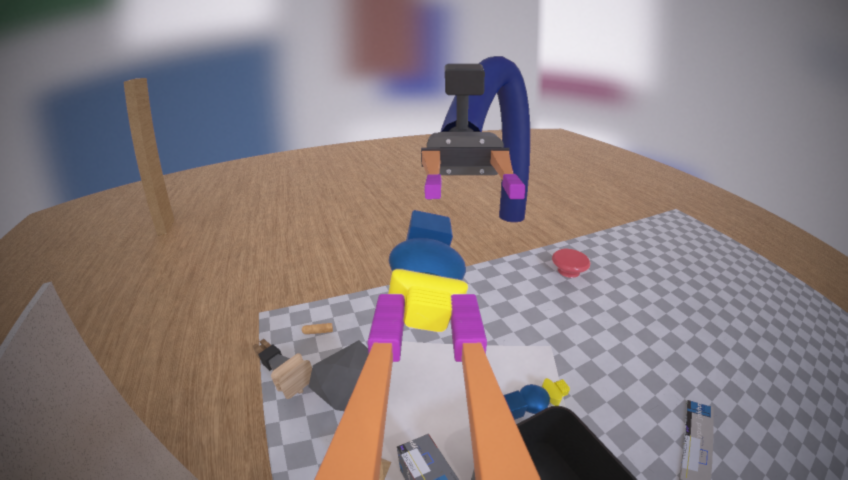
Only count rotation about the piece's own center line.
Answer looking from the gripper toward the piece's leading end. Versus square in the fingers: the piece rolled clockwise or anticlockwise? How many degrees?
clockwise, 12.3°

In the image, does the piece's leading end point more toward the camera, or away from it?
away

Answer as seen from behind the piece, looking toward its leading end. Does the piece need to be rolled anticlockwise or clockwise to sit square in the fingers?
anticlockwise

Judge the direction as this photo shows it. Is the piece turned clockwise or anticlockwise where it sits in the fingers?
clockwise

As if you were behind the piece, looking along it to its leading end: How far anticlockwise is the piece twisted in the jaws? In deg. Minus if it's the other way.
-12.3
